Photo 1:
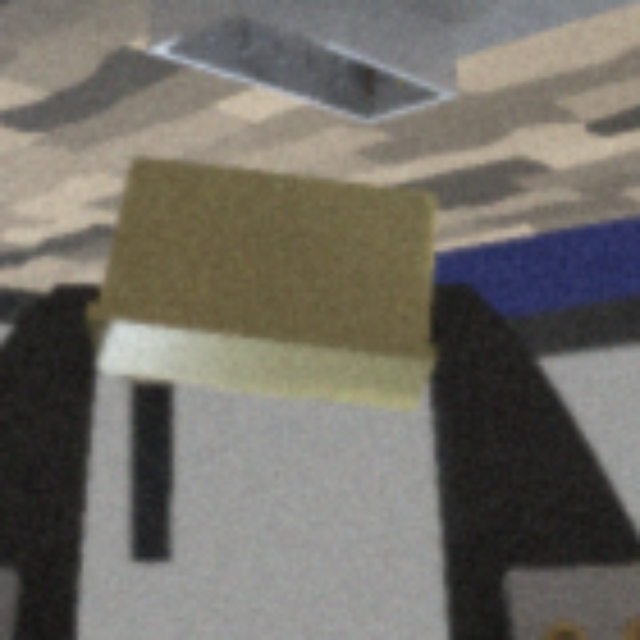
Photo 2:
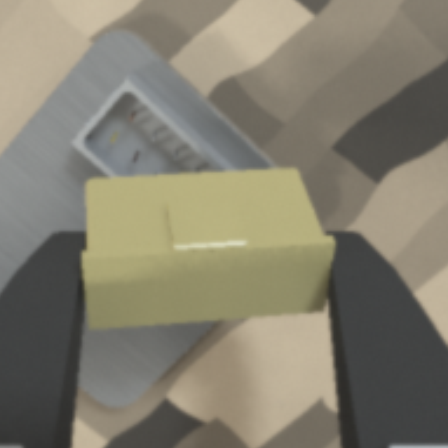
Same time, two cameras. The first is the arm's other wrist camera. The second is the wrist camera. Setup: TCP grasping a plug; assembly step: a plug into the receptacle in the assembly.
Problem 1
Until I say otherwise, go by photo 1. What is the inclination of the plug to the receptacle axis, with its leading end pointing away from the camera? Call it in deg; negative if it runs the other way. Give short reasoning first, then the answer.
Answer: If it were straight, the plug would be seen about 75° from end-on
It's seen about 57° from end-on
Its back end leans 75 - 57 = 18° towards the camera, so its leading end points away from the camera
Final answer: +18

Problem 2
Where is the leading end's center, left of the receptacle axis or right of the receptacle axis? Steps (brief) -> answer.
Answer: Leading end at x=282, y=203, receptacle at x=311, y=72
Gap along the axis ≈ 18.3 mm
Pushed straight in, it lands at x=281, y=72
Its miss has a component of 30.1 px left
Scale that way ≈ 7.45 px/mm
Offset = 30.1 / 7.45 = 4.0 mm
Final answer: Left

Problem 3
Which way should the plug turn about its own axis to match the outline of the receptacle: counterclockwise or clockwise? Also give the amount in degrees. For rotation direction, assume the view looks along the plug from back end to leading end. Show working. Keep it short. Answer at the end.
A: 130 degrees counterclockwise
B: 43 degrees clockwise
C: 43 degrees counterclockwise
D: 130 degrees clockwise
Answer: Across its leading end, its midline runs from x=135, y=186 to x=430, y=222
Matched to the receptacle, that would run from x=168, y=130 to x=379, y=267
So it's rolled about 43° counterclockwise
Final answer: B

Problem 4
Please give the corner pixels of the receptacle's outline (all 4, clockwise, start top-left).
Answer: x=161, y=50, x=238, y=14, x=446, y=95, x=368, y=119

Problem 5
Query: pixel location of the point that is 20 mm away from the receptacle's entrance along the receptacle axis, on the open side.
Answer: x=313, y=216

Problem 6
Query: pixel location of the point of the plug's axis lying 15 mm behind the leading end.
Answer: x=267, y=304

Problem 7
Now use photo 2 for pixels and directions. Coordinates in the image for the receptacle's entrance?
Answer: x=175, y=180

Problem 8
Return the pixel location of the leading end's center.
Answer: x=193, y=205

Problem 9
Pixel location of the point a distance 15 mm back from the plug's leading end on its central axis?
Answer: x=203, y=254

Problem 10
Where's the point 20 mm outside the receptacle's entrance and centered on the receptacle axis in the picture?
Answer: x=171, y=208

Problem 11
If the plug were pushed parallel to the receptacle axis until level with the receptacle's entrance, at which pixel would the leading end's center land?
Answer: x=194, y=180
